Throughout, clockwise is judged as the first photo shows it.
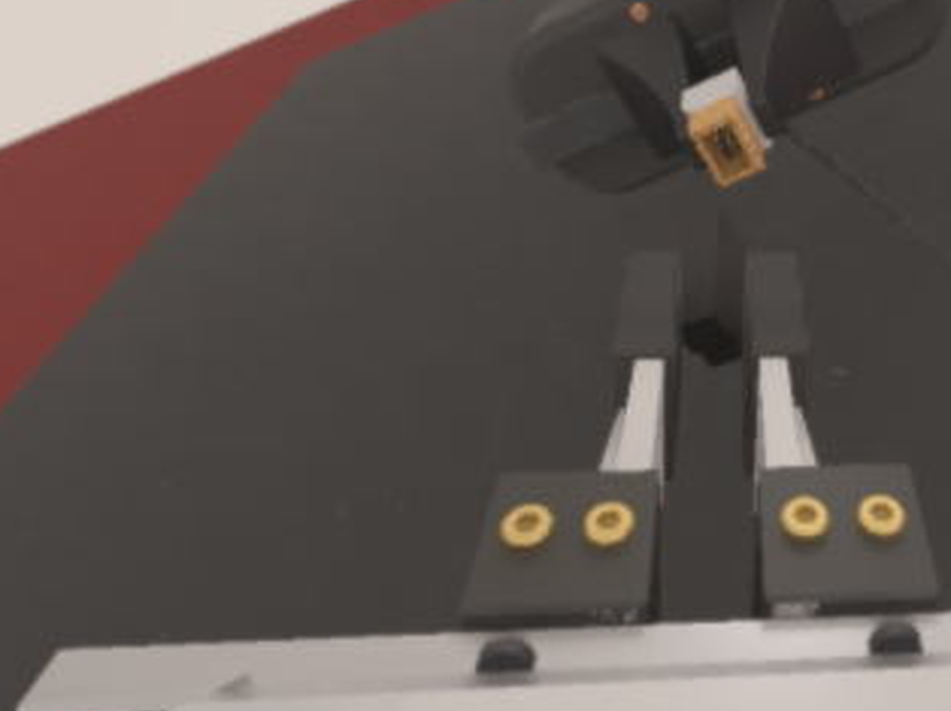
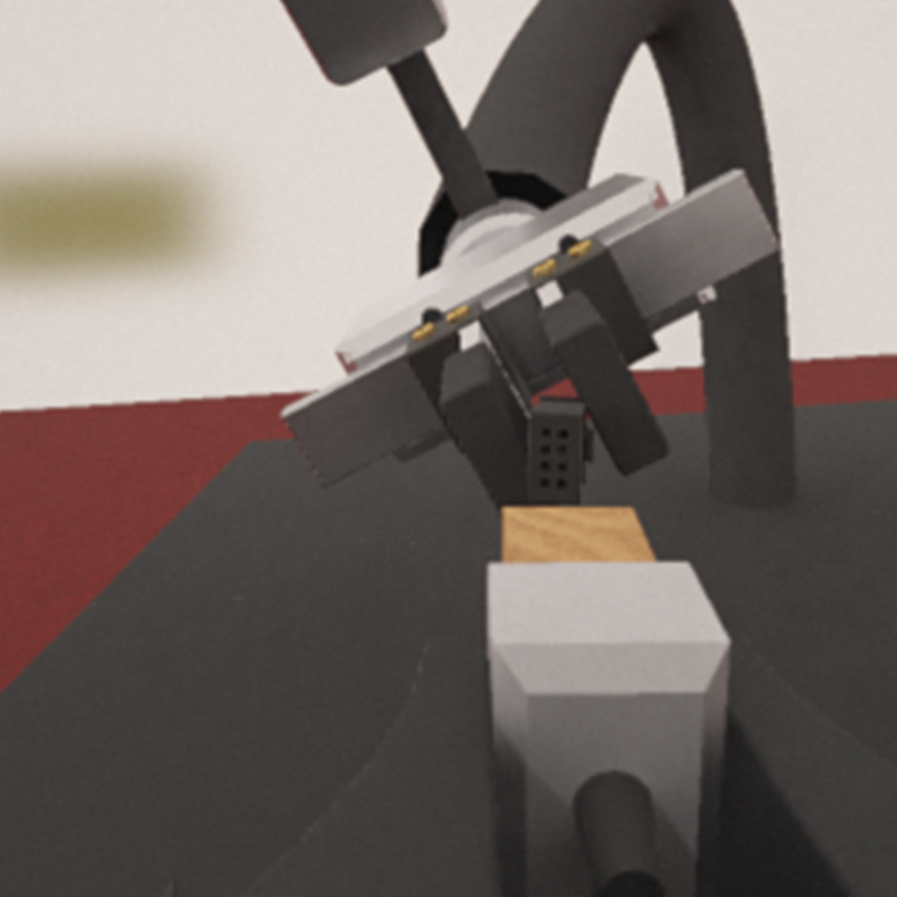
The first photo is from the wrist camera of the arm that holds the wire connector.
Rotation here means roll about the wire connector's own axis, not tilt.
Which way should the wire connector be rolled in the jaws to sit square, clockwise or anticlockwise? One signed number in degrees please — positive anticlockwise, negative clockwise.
-30

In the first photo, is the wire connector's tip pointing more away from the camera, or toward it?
Away

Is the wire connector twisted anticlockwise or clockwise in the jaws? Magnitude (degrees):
Anticlockwise, 30 degrees
